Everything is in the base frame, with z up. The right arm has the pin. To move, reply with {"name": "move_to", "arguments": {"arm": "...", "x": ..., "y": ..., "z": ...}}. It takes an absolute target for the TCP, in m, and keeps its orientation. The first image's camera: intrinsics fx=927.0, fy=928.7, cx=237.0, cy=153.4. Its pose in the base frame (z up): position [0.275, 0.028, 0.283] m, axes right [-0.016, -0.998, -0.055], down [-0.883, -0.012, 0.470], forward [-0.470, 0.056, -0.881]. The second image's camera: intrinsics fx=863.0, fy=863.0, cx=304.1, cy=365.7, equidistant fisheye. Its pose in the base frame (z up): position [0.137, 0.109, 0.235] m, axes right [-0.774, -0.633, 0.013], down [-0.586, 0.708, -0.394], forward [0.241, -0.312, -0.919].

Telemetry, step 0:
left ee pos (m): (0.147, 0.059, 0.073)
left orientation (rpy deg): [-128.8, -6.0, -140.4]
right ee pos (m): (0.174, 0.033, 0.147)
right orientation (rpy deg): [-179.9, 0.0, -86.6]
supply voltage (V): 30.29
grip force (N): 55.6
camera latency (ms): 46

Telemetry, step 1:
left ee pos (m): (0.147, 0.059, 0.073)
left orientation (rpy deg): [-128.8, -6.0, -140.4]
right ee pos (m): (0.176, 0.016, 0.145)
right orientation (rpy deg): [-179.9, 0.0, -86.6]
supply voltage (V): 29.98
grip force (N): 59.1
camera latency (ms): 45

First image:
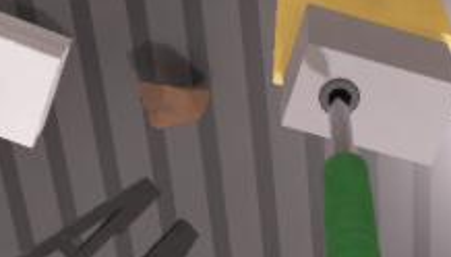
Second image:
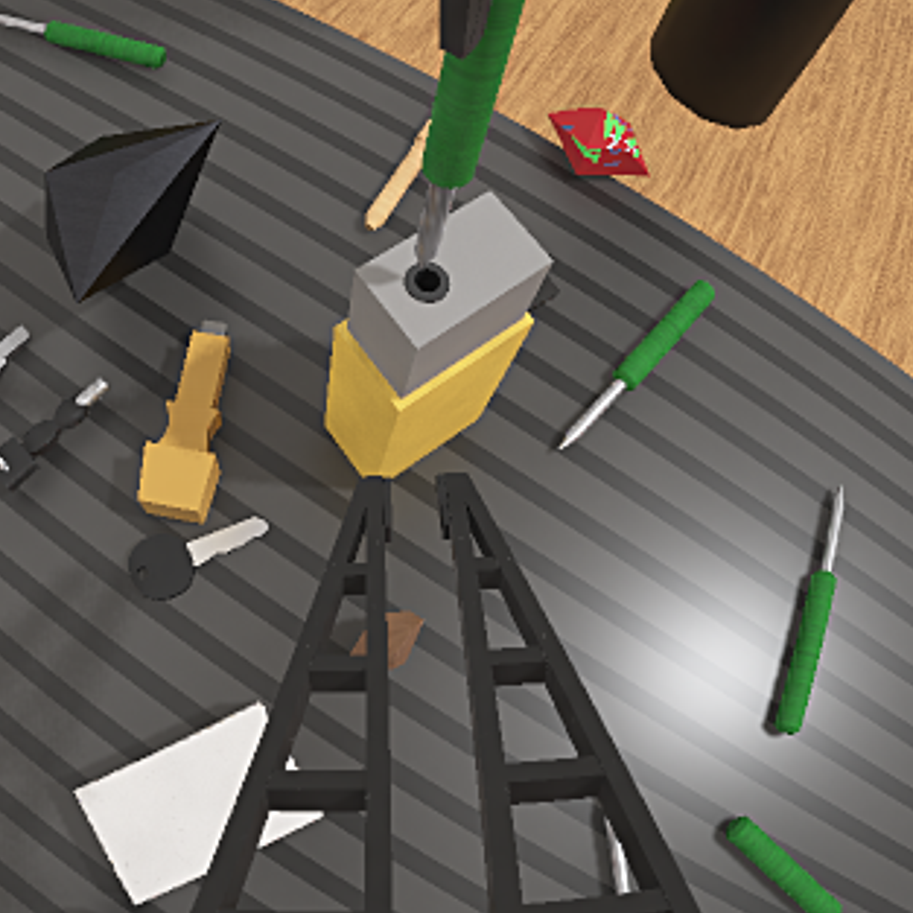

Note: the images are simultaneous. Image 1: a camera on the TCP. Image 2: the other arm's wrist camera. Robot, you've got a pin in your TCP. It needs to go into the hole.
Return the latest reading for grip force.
59.1 N

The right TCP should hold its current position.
{"name": "move_to", "arguments": {"arm": "right", "x": 0.176, "y": 0.016, "z": 0.145}}

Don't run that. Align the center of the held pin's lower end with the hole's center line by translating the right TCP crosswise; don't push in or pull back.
{"name": "move_to", "arguments": {"arm": "right", "x": 0.174, "y": 0.015, "z": 0.145}}
